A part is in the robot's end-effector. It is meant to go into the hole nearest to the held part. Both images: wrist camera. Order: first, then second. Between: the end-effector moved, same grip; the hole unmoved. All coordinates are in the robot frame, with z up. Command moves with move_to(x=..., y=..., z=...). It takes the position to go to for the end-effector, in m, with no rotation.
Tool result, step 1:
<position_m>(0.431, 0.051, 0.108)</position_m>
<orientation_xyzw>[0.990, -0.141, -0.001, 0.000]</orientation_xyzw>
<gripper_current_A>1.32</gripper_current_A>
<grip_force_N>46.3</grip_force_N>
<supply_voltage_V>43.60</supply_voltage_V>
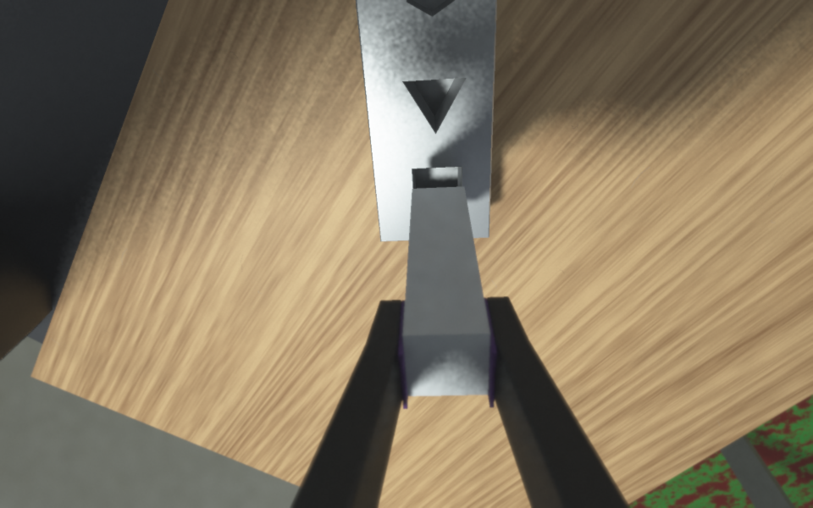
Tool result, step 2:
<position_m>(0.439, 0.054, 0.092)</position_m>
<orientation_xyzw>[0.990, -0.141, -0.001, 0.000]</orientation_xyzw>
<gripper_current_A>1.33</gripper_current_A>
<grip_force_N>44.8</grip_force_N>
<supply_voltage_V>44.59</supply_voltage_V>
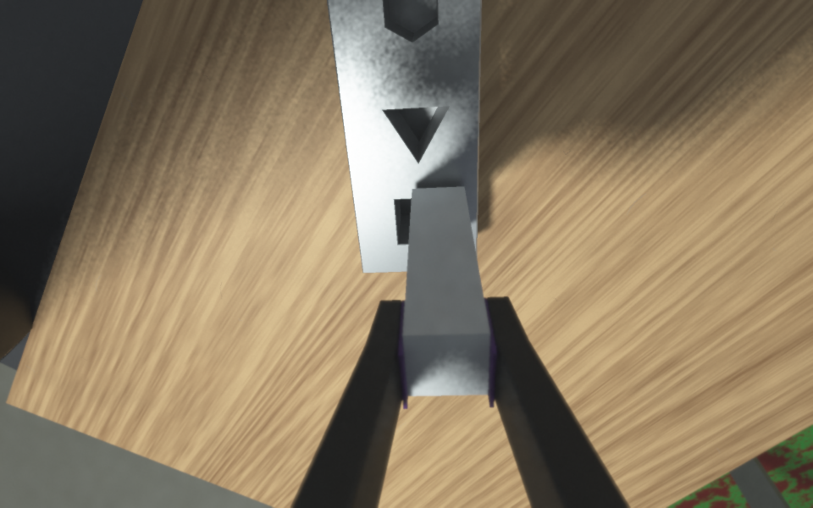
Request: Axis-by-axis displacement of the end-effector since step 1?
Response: (0.008, 0.003, -0.016)
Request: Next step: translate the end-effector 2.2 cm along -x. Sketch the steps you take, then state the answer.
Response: Now at (0.439, 0.054, 0.092)
Move by (-0.022, 0.000, 0.000)
x: 0.439 - 0.022 = 0.417
y: 0.054 + 0.000 = 0.054
z: 0.092 + 0.000 = 0.092
Final answer: move_to(x=0.417, y=0.054, z=0.092)
